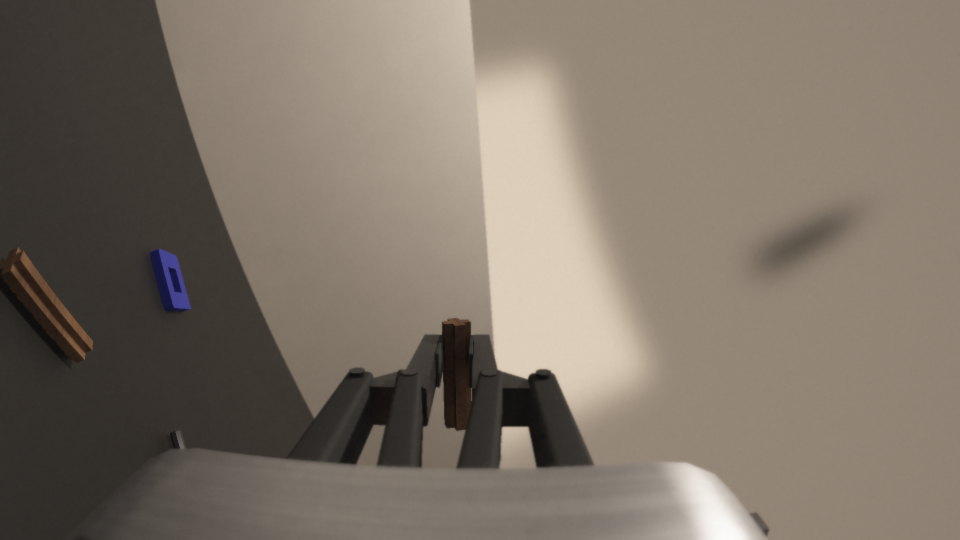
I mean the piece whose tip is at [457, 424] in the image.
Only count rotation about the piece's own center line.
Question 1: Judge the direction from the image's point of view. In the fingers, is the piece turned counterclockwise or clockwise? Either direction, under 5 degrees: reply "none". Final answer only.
counterclockwise
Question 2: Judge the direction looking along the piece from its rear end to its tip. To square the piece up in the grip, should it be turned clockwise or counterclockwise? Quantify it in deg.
19 degrees clockwise
